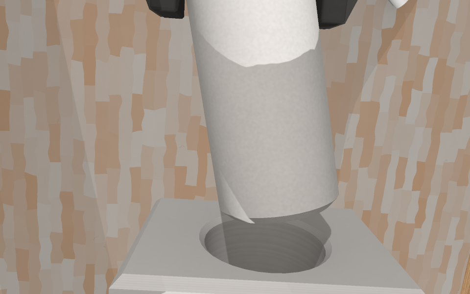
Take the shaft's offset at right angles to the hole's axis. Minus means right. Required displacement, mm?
3 mm

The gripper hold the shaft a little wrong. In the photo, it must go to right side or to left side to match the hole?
Left side

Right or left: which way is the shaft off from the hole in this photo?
It's off to the right.

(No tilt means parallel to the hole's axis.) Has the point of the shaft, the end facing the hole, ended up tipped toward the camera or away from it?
Toward the camera

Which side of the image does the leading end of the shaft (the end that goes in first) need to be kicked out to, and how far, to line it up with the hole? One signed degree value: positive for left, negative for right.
13°

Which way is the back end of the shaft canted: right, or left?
It's canted left.

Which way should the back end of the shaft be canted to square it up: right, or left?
It should be canted right.
